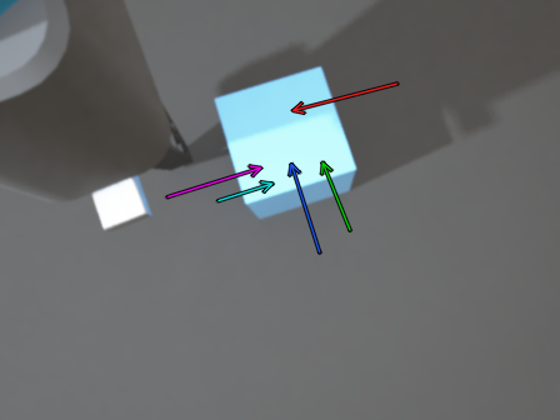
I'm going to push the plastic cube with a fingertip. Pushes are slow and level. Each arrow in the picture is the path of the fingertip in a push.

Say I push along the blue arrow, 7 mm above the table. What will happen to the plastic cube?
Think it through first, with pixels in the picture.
The push goes from (319, 252) to (291, 164).
In the picture, it goes mostly up.
The center of mass is at (287, 148). Projected to the push's height, it's at (290, 158).
The push's line passes through the center of mass.
Pushing up, through the center of mass, slides it with almost no turn.
Answer: It slides along with almost no turn.
